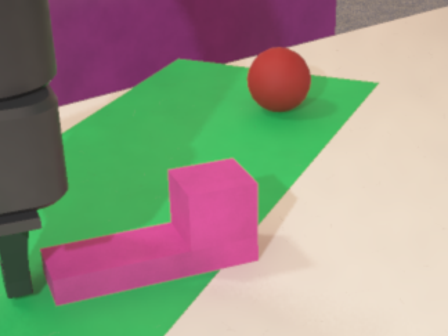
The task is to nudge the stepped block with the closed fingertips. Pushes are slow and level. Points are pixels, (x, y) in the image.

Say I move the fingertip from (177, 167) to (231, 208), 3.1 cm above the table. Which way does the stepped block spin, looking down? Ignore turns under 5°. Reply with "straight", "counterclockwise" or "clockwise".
clockwise

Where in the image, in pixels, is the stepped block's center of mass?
(177, 232)
